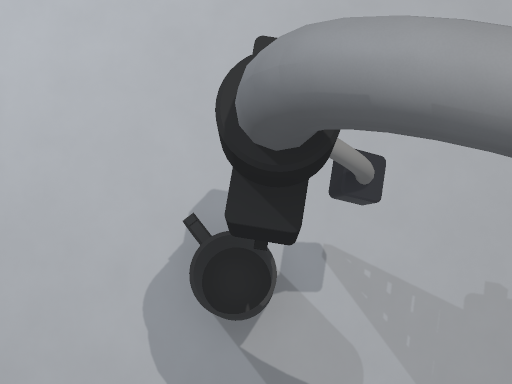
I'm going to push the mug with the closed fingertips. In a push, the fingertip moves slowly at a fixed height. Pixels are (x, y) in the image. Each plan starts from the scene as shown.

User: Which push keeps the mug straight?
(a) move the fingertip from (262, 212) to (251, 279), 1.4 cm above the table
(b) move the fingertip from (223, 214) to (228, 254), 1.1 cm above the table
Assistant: (b)
